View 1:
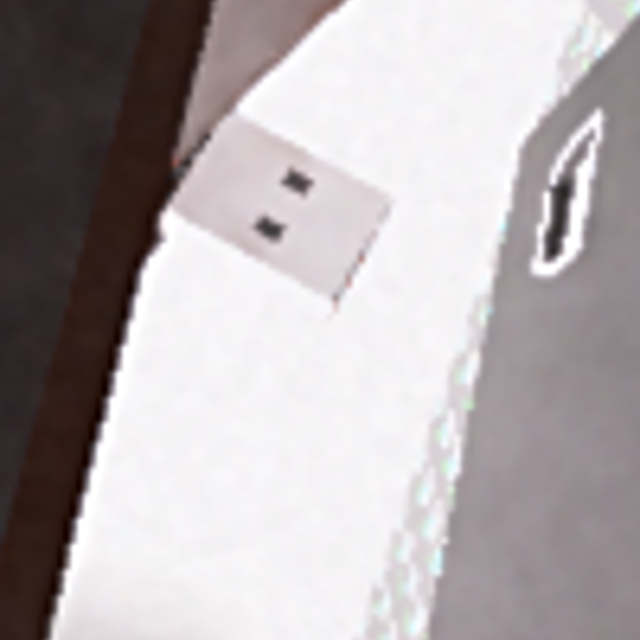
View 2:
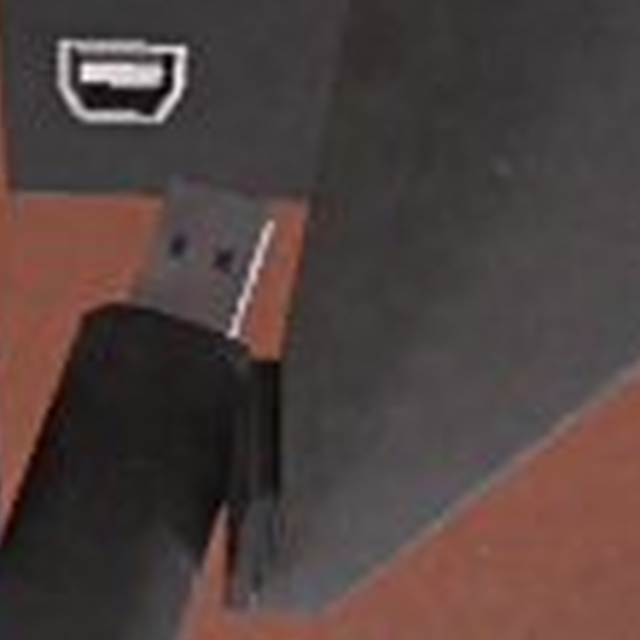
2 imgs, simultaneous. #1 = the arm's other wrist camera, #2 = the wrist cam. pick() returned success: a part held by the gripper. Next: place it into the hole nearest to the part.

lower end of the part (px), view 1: (358, 269)
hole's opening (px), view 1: (566, 201)
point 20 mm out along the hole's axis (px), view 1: (260, 121)
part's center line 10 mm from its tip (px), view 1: (218, 192)
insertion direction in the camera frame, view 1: [0.96, 0.26, -0.07]
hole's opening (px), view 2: (121, 82)
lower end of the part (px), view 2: (220, 212)
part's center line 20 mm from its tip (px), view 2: (139, 442)
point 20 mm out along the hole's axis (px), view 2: (113, 300)
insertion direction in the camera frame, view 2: [0.03, -0.94, 0.34]
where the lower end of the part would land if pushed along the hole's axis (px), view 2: (221, 85)
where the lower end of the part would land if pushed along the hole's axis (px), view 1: (545, 319)
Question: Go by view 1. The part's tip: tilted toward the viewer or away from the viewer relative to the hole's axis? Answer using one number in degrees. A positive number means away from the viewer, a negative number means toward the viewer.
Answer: -11
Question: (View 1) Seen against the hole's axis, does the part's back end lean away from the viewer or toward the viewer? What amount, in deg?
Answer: 11° away
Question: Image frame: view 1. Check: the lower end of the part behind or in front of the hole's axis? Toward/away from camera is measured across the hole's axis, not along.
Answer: in front
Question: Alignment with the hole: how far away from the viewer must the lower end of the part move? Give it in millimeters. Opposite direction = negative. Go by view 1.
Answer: 2.9
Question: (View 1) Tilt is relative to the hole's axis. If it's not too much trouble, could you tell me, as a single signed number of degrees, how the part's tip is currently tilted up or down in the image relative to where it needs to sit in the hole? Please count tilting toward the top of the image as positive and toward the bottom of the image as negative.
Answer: -14°
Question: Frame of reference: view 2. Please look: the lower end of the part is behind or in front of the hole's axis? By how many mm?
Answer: 0.2 mm behind
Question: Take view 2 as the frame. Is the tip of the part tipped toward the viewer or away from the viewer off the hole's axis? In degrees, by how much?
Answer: 5° toward
